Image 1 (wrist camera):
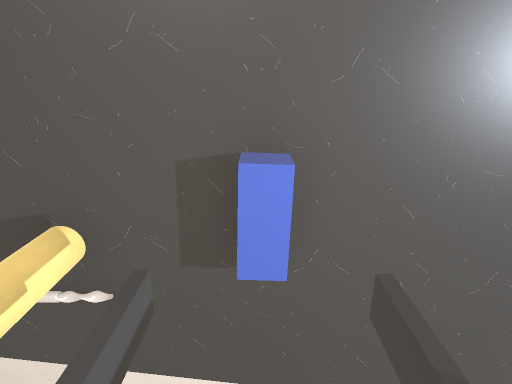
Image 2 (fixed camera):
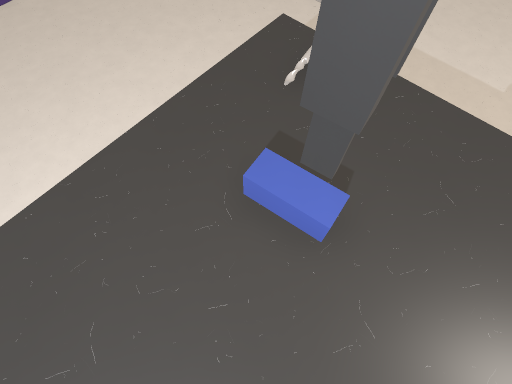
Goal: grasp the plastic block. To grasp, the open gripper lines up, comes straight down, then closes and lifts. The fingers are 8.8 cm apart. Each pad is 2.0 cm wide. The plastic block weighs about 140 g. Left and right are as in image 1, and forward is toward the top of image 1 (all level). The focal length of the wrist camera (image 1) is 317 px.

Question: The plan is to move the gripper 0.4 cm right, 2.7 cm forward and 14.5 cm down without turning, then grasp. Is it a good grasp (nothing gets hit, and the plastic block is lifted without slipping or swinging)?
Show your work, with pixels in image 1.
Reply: Open fingertips: [209, 152] and [319, 154]
Their height above the table: 0.8 cm
Way in: clear.
The fingers overlap it by 3.1 cm from their tips.
Width at the pads: 4.0 cm
Once gripped, the pads press on it head-on.
Weight: about 140 g
Center of mass: [263, 215], 4.6 cm horizontally from the middle of where it's gripped
The pads can hold that.
Answer: Yes.
